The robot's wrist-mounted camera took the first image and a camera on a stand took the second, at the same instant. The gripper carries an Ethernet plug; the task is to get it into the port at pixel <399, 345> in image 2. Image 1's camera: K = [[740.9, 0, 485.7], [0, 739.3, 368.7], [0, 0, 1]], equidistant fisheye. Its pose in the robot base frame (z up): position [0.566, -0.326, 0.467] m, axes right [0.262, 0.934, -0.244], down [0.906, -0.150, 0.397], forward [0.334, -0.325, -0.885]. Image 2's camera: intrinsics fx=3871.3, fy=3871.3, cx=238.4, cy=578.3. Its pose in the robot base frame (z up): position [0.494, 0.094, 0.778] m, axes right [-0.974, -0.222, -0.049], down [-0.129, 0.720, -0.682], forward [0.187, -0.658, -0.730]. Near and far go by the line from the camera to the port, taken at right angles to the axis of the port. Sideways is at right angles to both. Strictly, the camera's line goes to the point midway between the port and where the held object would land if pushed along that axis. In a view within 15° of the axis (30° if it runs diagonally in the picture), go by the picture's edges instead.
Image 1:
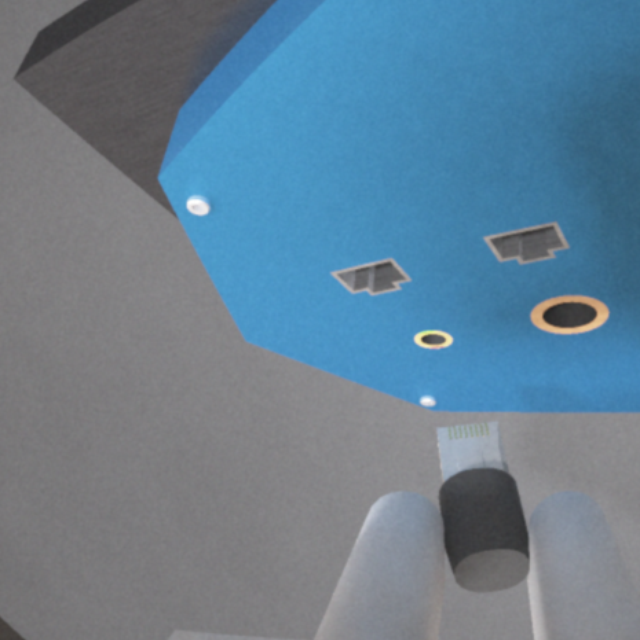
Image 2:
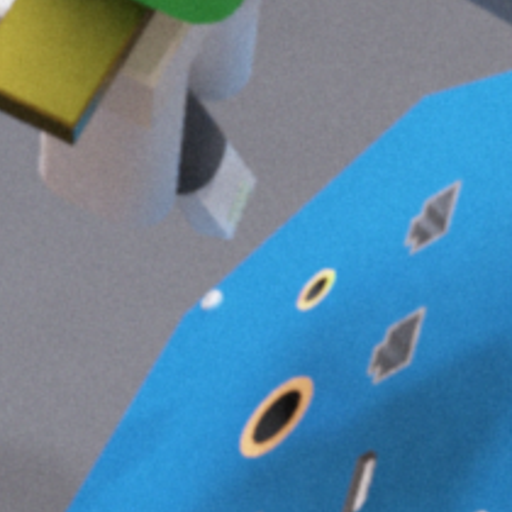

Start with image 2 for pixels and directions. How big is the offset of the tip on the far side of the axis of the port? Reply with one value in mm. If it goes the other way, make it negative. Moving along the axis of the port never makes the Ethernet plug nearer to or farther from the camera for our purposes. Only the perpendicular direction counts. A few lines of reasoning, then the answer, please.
Image 2: tip at (227, 207), port at (399, 345)
Image 1: tip at (467, 436), port at (527, 242)
Let g be the gap along the axis, d the offset away from image 2's camera, and s the offset downward in image 2
s ≈ 1.9 mm
In image 2 it looks 36.9 mm out along the axis: 0.92 g + 0.4 d = 36.9
In image 1 it looks -12.4 mm across the axis (right is positive): -0.55 d + 0.84 s = -12.4
Solving: g = 29.0 mm, d = 25.4 mm
So: 25.4

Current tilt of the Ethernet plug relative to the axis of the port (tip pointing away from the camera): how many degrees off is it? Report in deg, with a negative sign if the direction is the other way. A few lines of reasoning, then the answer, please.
If it were straight, the Ethernet plug would be seen about 70° from end-on
It's seen about 41° from end-on
Its back end leans 70 - 41 = 29° towards the camera, so its tip points away from the camera
So: 29

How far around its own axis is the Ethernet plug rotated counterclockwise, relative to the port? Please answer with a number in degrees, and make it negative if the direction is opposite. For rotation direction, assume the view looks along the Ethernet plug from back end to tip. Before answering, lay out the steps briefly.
Across its tip, its midline runs from (214, 237) to (240, 178)
Matched to the port, that would run from (226, 236) to (229, 178)
So it's rolled about 21° clockwise
So: -21
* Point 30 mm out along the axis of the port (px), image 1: (531, 394)
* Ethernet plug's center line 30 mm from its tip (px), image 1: (489, 555)
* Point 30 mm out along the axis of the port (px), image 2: (272, 232)
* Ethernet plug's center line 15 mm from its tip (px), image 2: (191, 160)
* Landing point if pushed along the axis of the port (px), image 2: (347, 314)
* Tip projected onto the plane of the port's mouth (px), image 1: (469, 305)
